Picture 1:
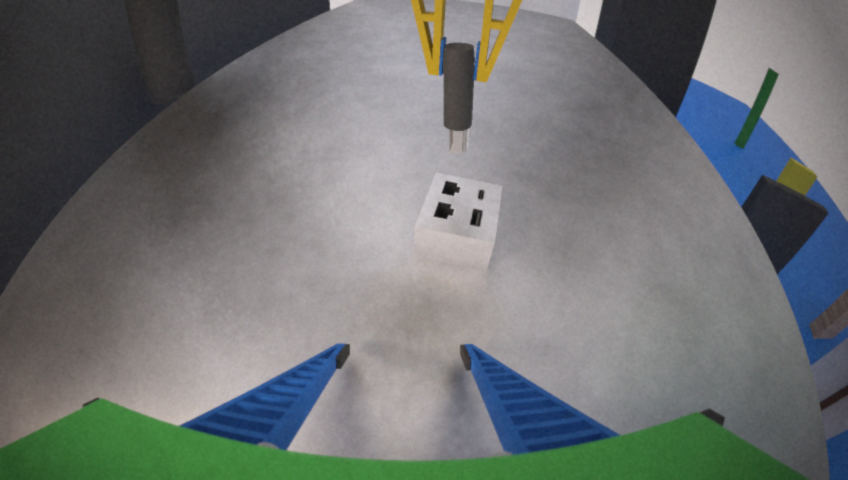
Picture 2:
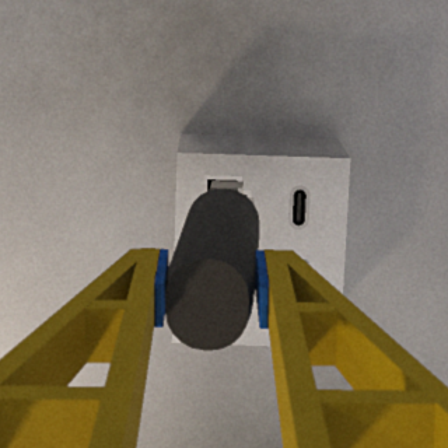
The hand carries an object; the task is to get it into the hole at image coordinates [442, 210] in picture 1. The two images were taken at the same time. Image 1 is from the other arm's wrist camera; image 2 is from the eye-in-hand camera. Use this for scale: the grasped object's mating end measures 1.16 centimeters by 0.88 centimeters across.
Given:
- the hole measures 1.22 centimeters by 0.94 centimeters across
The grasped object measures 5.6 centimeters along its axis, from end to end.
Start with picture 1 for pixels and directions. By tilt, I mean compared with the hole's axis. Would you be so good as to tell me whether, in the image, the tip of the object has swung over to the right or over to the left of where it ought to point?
It has swung 4° over to the right.
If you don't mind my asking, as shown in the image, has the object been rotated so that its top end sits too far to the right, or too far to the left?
Its top end sits 4° too far to the left.
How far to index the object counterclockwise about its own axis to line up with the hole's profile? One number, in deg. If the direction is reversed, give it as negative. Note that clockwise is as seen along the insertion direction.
-1
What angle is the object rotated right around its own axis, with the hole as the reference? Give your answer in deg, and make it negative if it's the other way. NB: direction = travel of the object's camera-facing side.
+1
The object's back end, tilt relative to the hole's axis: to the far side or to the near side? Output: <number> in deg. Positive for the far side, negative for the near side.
0
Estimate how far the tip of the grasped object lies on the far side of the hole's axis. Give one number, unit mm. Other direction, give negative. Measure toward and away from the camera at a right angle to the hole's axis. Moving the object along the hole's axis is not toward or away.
+25
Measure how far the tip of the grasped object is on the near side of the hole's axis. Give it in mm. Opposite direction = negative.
-25
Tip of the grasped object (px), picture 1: [457, 148]
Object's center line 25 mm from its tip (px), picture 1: [458, 106]
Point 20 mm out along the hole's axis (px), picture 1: [445, 180]
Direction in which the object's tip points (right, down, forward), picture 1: [0.04, 0.67, 0.74]
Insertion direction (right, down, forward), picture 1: [-0.02, 0.66, 0.75]
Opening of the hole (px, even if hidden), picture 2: [219, 283]
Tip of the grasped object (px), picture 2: [227, 207]
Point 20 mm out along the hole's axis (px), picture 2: [219, 315]
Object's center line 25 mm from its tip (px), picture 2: [220, 243]
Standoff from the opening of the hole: 23 mm
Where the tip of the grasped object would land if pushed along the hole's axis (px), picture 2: [226, 180]
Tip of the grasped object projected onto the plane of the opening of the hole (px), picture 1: [453, 182]
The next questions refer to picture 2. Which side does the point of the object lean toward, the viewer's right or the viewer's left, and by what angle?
The viewer's right, 4°
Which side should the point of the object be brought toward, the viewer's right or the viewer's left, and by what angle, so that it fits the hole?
The viewer's left, 4°
